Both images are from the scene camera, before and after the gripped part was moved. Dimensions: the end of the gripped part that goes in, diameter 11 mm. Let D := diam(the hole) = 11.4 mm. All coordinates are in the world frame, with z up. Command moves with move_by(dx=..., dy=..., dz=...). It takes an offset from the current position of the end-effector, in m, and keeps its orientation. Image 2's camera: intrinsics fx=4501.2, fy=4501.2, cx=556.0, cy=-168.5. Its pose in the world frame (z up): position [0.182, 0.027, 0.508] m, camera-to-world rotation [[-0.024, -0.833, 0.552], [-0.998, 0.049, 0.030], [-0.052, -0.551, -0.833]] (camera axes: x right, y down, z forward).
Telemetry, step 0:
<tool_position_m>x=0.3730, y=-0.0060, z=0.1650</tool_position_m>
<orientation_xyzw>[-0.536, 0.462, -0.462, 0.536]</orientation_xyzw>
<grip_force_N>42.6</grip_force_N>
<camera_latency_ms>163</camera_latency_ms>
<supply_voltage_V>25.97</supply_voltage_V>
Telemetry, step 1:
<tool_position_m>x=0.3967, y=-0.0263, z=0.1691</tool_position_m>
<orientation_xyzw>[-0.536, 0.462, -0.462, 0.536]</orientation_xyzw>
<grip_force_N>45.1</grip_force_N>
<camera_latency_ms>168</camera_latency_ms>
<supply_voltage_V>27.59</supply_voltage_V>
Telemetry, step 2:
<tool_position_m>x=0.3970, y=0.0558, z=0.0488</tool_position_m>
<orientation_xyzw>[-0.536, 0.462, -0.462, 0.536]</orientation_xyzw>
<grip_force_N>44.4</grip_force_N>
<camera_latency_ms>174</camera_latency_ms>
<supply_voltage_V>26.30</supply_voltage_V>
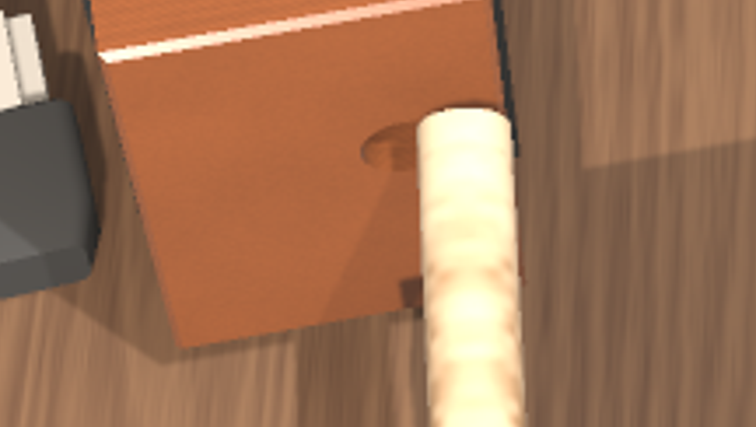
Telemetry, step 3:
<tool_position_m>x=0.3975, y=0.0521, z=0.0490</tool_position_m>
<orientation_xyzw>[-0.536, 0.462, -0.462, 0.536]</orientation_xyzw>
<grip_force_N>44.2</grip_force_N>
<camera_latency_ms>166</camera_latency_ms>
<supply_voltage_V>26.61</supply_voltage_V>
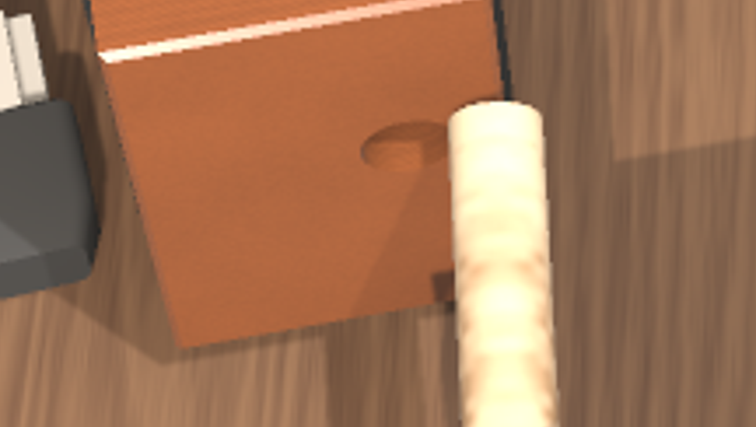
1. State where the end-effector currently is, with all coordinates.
x=0.3975, y=0.0521, z=0.0490
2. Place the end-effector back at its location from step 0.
move_by(dx=-0.0245, dy=-0.0581, dz=0.1160)
